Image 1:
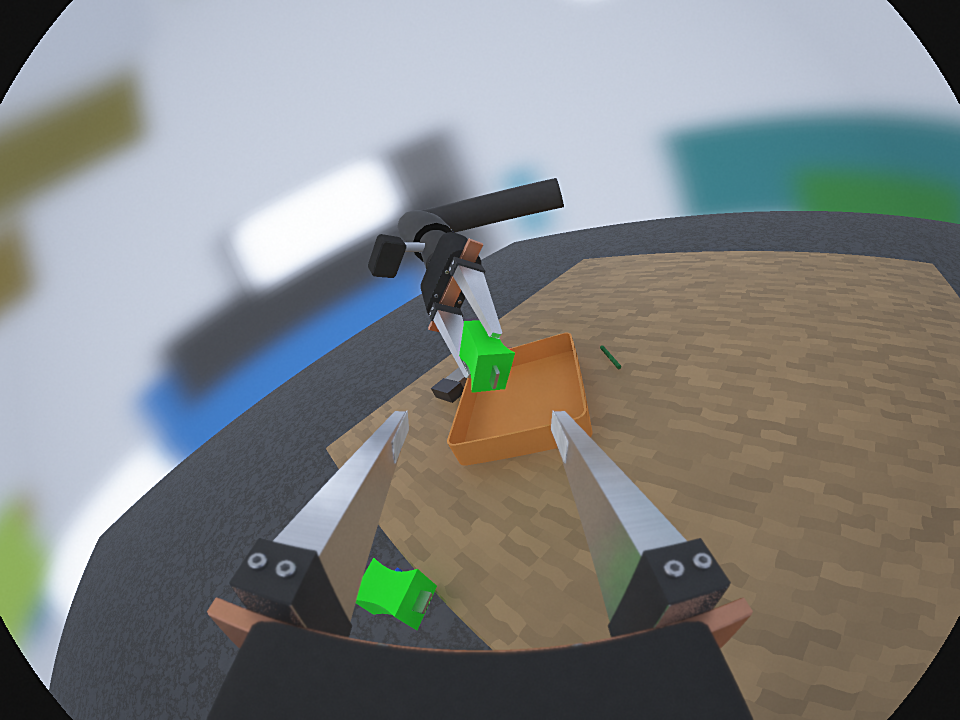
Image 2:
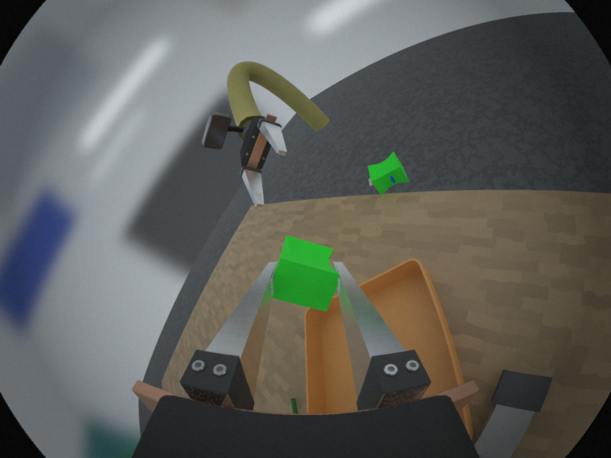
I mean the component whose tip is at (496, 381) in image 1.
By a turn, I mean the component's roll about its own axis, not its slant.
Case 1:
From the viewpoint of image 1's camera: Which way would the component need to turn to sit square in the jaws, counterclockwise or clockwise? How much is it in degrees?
clockwise, 17°

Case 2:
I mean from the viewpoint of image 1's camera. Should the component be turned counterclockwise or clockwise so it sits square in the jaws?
clockwise

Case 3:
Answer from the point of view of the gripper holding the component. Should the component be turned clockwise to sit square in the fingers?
no
